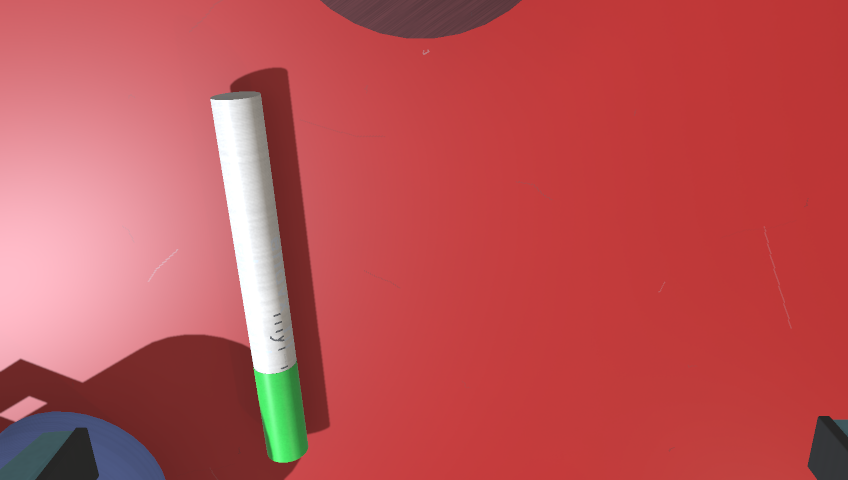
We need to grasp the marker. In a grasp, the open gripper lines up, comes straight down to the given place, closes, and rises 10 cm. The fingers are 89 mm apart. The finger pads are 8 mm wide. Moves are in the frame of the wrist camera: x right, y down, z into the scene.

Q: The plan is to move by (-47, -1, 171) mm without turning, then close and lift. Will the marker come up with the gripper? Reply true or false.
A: true

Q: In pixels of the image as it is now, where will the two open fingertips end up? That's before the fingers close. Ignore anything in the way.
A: (188, 308) and (426, 303)

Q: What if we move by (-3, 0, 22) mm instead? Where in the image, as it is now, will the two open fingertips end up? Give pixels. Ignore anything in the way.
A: (139, 408) and (708, 398)
